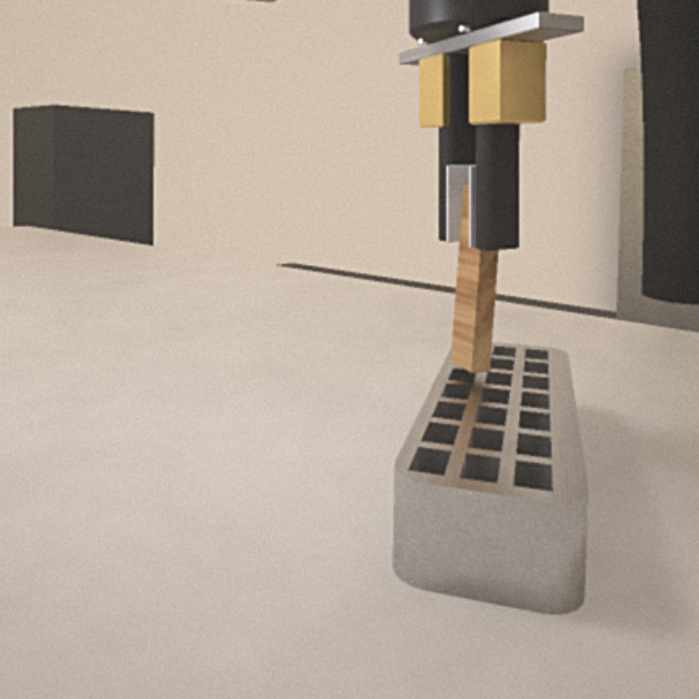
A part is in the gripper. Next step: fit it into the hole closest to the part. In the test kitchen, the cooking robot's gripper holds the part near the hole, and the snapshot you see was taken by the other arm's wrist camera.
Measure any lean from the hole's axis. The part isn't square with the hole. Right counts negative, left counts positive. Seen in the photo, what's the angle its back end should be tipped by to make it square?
2.9°
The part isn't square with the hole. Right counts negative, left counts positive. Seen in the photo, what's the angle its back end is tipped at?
-2.9°
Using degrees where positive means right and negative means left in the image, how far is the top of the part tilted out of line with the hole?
2.9°
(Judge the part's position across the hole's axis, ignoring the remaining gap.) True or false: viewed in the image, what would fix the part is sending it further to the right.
False
